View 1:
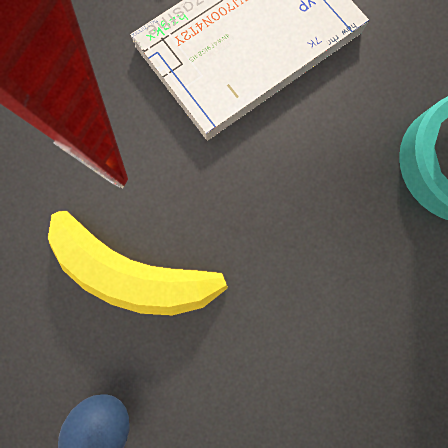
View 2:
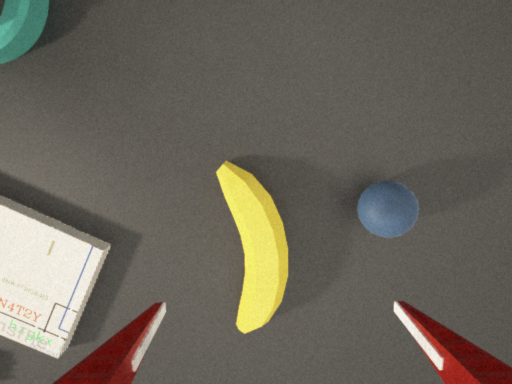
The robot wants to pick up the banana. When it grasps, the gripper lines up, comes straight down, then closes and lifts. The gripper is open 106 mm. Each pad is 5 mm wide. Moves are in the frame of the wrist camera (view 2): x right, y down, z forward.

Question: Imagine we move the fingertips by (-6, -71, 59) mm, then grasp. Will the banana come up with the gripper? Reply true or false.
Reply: false
